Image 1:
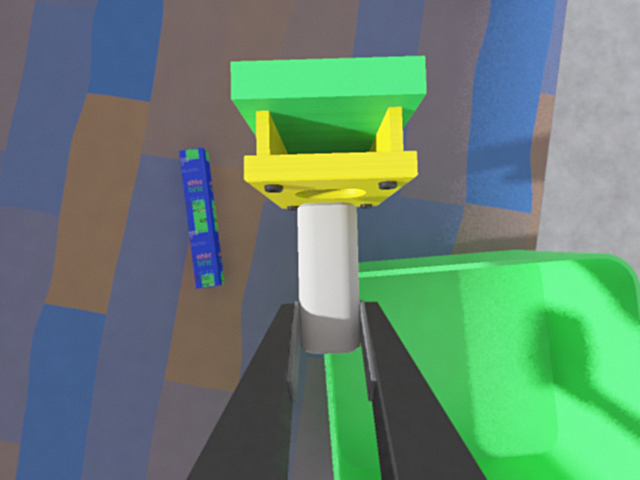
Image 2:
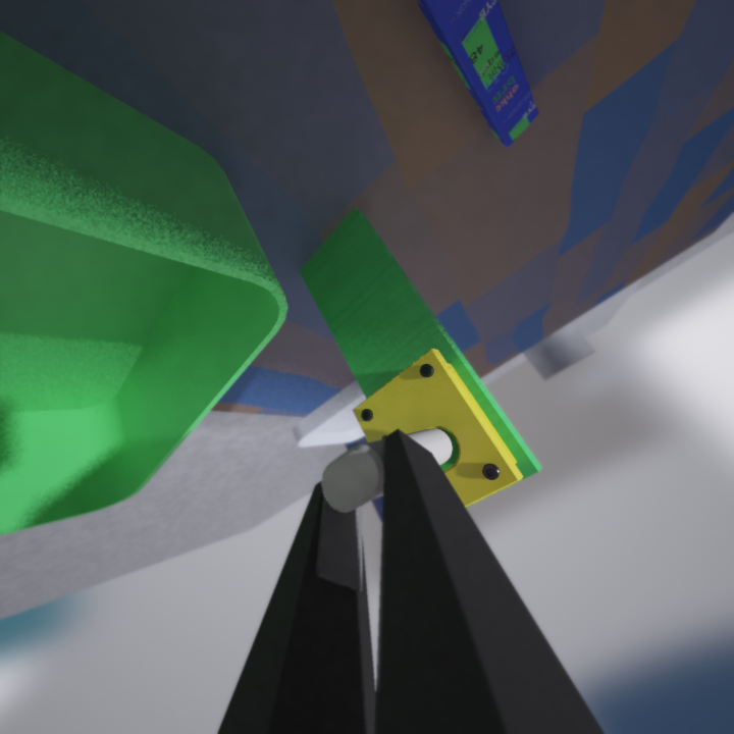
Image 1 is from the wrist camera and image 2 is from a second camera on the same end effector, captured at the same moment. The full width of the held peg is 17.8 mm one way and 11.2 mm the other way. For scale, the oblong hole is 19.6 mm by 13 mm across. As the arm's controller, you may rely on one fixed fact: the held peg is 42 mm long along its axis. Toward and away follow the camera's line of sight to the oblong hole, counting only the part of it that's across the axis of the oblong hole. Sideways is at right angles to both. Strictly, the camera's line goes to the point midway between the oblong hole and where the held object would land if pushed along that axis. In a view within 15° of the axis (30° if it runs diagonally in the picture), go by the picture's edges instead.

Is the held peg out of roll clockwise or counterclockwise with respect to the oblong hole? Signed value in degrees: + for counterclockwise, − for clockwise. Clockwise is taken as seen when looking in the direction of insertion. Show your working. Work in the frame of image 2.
Across its tip, its midline runs from [420, 438] to [435, 464]
Matched to the oblong hole, that would run from [420, 438] to [435, 464]
So it's rolled about 0°
Answer: 0
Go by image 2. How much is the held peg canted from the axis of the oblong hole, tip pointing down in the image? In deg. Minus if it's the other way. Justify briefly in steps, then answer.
Tip at [427, 451]
30 mm back along its center line: [379, 468]
If it were straight, that would be at [378, 467]
The difference has a component of 1.4 px down in the image
At about 4.3 px/mm, that's 1.4 / 4.3 = 0.3 mm
Its rear end leans asin(0.3 / 30) = 1° that way, so its tip points up in the image
Answer: -1
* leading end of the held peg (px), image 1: [327, 205]
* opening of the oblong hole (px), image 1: [330, 194]
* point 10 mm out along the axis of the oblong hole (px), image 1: [331, 227]
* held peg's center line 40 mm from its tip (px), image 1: [330, 339]
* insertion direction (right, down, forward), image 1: [-0.03, -1.00, 0.03]
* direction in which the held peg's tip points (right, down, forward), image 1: [-0.02, -1.00, 0.04]
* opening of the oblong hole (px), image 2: [430, 453]
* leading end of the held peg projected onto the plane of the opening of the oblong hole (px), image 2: [431, 449]
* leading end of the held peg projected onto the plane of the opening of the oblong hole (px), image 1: [326, 194]
